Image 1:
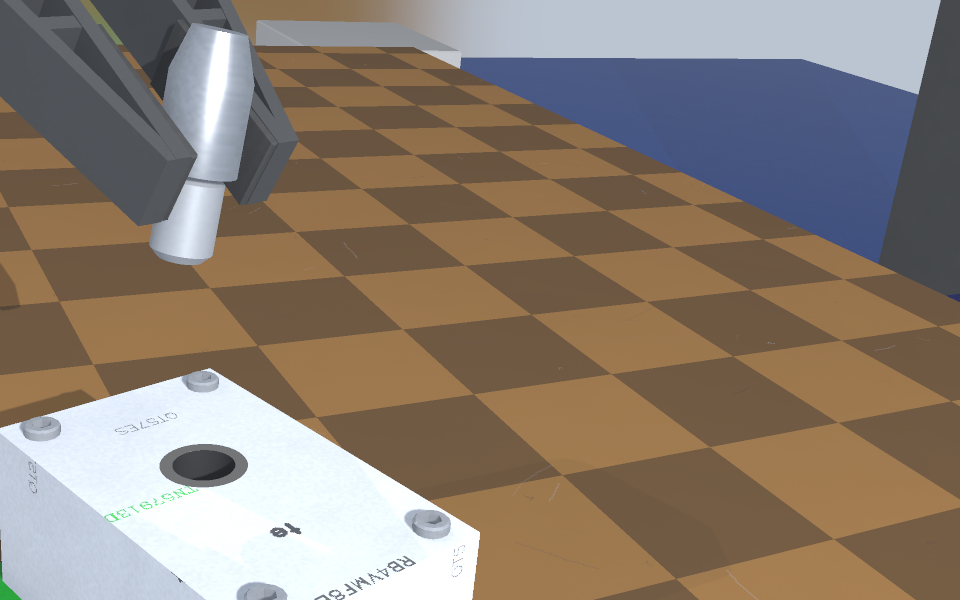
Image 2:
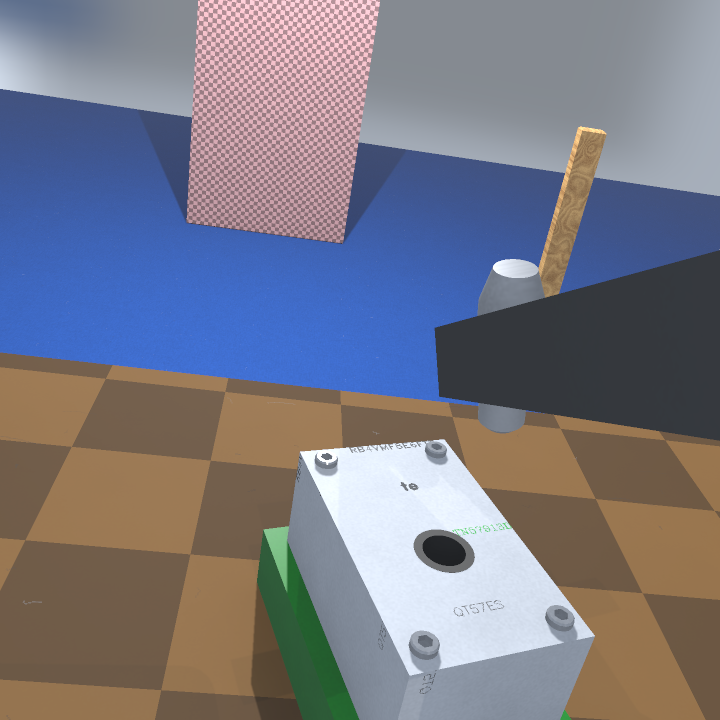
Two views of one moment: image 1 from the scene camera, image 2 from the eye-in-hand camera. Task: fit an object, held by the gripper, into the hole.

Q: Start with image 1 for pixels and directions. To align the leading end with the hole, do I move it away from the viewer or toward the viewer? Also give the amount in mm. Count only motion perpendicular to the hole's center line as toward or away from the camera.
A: 0.0 mm
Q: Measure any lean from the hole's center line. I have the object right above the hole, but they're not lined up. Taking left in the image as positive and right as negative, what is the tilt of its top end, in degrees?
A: -8.7°
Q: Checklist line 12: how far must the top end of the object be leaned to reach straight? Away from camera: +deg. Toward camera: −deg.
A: -6.3°
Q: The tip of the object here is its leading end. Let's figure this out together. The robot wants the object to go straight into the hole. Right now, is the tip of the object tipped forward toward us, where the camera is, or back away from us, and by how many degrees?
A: Forward toward us, 6.3 degrees.
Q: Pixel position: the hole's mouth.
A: (204, 465)
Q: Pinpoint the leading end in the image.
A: (179, 258)
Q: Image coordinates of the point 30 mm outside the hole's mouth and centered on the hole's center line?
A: (207, 298)
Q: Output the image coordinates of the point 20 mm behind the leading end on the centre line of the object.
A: (202, 131)
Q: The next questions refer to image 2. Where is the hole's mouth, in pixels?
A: (444, 550)
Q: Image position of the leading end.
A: (500, 423)
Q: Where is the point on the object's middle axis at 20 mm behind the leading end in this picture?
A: (508, 340)
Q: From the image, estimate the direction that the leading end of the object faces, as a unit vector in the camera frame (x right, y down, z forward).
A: [0.02, 0.85, 0.53]
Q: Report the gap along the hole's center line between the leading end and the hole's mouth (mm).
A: 36.5
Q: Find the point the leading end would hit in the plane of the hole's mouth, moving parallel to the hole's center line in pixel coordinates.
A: (462, 555)
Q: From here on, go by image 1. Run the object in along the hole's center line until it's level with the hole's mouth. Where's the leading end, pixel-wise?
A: (176, 465)
